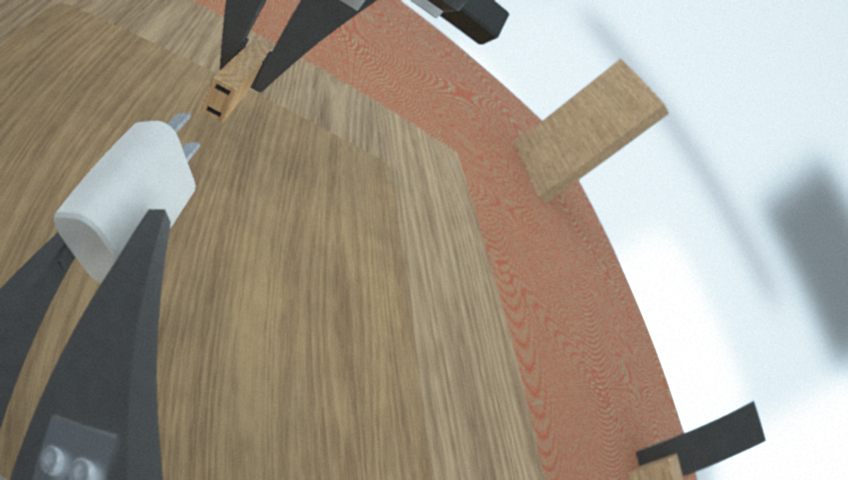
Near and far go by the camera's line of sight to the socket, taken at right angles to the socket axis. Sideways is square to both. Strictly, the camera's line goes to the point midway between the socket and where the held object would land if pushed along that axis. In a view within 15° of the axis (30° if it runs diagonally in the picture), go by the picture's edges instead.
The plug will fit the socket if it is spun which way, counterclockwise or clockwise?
clockwise

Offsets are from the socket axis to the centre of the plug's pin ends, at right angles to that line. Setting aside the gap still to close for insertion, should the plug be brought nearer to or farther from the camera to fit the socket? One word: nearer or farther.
farther

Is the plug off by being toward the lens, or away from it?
Toward the lens, 4.7 mm.

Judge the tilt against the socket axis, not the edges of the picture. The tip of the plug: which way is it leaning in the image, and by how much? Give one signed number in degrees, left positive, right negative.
-2°

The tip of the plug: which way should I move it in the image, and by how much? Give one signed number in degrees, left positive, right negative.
2°
